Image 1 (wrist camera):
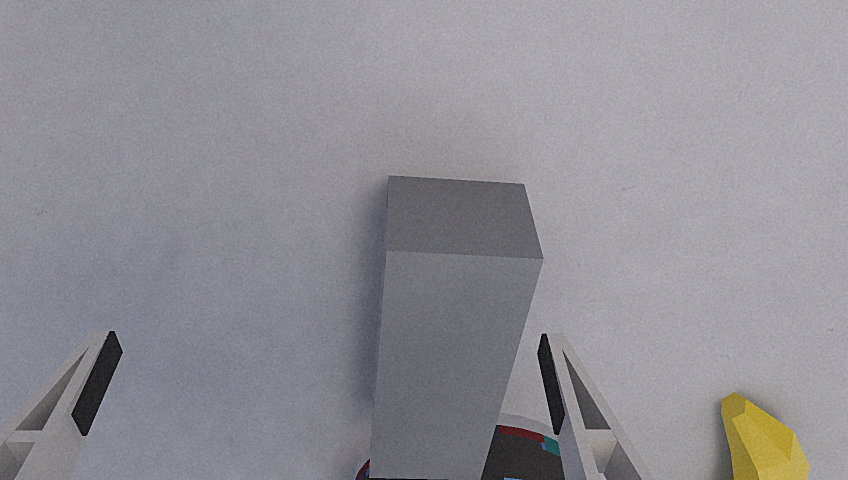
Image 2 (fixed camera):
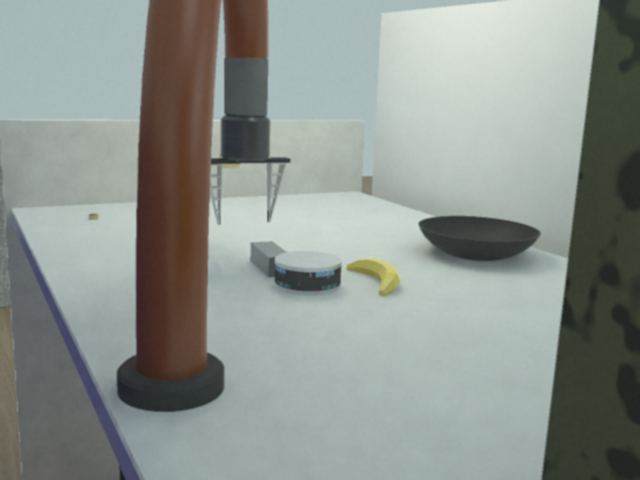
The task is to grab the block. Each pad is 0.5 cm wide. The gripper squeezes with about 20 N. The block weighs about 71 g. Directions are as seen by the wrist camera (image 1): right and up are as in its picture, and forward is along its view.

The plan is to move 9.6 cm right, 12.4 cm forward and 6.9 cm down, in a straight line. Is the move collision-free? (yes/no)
no
